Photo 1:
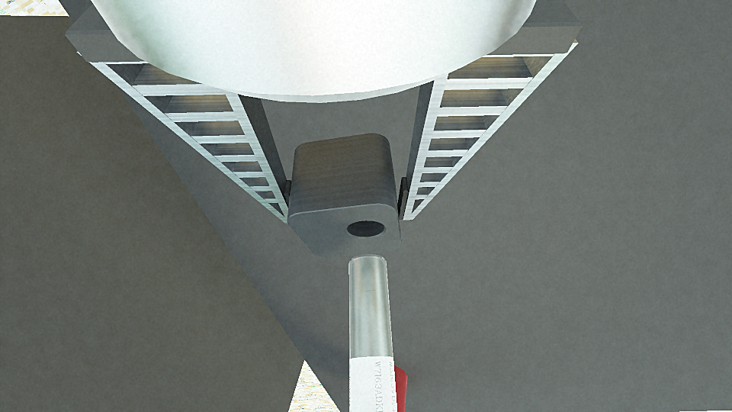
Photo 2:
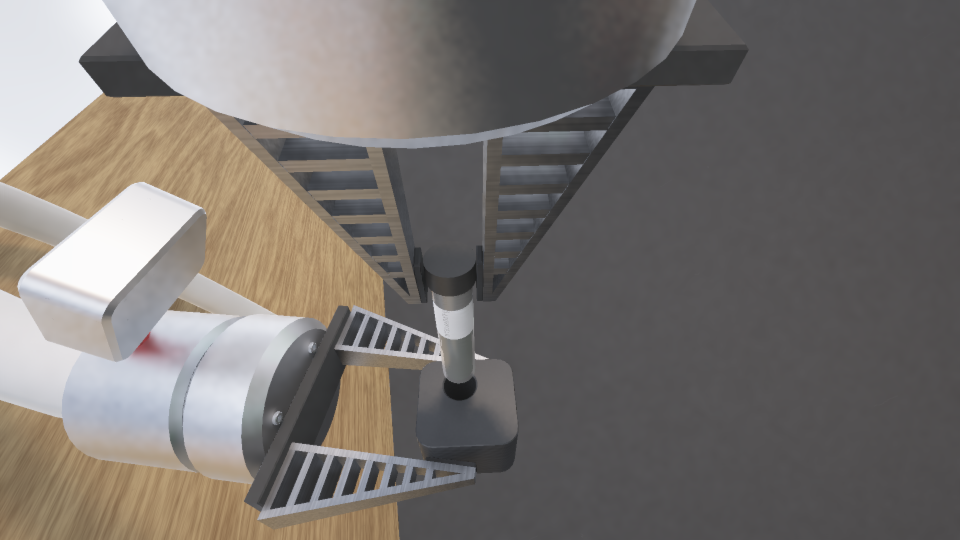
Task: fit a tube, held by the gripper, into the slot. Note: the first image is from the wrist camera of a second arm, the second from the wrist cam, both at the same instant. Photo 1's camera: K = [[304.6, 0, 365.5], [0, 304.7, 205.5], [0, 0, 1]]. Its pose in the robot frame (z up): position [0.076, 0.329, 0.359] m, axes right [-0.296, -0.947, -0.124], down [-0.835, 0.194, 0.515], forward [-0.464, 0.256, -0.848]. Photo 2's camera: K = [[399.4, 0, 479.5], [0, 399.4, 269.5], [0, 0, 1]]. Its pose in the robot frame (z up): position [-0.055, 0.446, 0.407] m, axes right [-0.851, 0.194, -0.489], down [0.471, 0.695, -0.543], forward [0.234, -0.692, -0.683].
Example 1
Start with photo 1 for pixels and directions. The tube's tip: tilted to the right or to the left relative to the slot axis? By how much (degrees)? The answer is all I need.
0°
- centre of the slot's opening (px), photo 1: (365, 230)
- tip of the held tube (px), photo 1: (367, 260)
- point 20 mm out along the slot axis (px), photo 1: (367, 283)
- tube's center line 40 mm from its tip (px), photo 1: (372, 393)
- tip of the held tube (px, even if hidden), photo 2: (459, 369)
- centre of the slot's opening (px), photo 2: (459, 384)
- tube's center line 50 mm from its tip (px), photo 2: (452, 288)
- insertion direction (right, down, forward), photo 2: [0.01, 0.70, 0.71]
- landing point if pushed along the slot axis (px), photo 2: (460, 384)
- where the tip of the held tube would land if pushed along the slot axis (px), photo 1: (366, 230)
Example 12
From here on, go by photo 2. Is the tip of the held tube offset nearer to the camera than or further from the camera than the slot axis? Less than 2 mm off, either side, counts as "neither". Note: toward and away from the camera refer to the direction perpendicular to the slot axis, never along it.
neither
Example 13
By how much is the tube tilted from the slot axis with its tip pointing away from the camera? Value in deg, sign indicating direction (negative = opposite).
0
